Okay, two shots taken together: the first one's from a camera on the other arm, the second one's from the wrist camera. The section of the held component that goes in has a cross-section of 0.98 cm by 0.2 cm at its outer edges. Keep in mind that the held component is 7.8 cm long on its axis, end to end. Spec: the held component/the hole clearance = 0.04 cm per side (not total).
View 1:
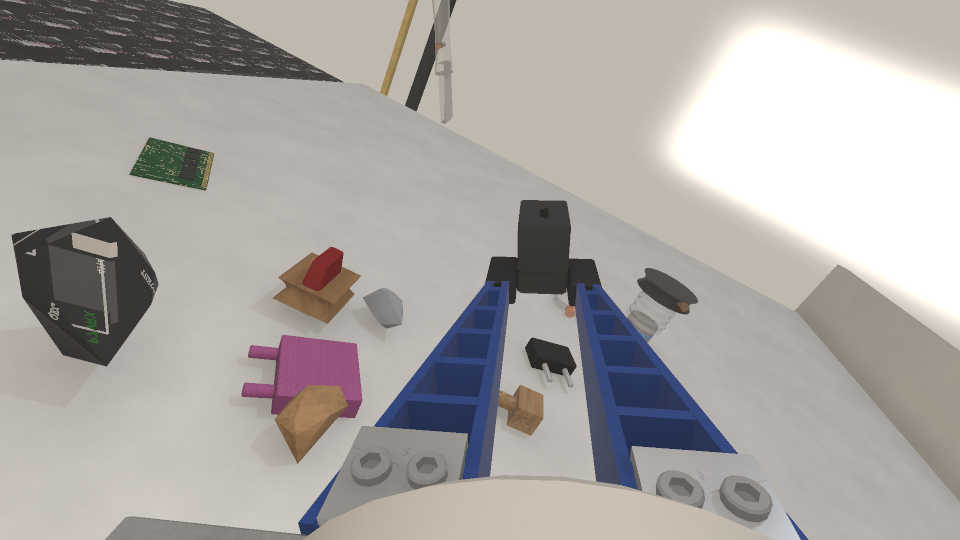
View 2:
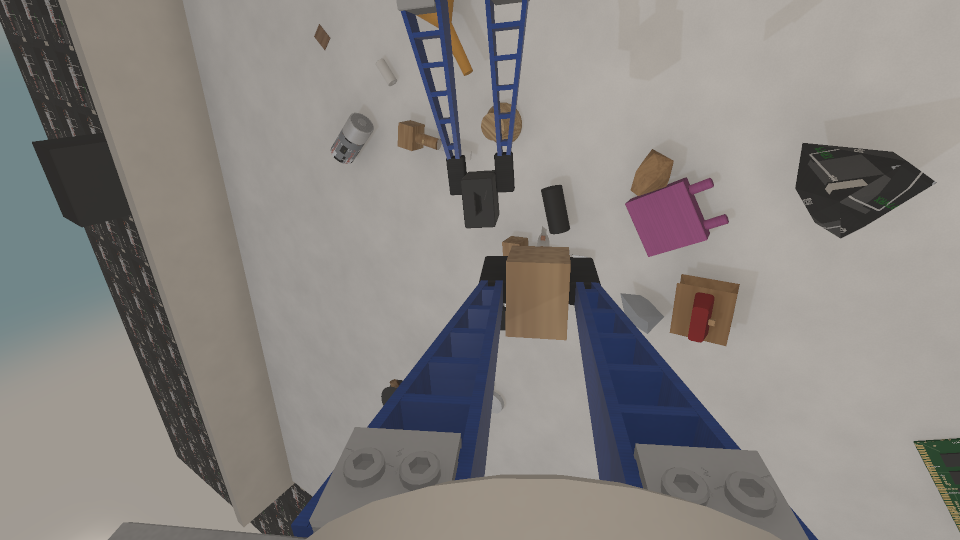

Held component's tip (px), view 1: (446,120)
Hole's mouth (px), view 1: (544,212)
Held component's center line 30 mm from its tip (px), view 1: (441,13)
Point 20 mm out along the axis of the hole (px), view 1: (546,149)
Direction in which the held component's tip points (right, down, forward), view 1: [0.01, 0.85, 0.53]
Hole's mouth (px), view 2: (478,203)
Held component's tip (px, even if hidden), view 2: (544,236)
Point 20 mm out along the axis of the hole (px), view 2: (472,214)
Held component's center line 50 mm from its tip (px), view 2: (540,271)
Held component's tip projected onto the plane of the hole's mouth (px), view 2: (544,220)
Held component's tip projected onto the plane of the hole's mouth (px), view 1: (450,201)

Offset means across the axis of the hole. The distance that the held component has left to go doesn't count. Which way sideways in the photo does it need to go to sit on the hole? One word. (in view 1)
right

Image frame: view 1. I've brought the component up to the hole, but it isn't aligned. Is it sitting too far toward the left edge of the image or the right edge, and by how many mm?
The left edge, 31.3 mm

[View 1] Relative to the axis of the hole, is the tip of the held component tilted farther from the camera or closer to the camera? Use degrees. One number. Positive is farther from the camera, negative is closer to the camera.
5

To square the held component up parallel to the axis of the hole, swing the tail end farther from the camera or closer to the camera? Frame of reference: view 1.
Farther

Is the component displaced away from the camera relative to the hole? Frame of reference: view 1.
Yes

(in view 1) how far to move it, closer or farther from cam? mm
closer, 13.0 mm

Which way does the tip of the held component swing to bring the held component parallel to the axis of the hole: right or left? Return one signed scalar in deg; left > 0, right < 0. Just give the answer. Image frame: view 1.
-1

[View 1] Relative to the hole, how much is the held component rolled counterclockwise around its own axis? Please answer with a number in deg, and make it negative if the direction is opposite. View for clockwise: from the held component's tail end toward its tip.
-4

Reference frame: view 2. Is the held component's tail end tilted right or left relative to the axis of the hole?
Left

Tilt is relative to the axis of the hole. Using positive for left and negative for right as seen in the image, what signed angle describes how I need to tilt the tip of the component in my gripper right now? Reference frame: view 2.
2°
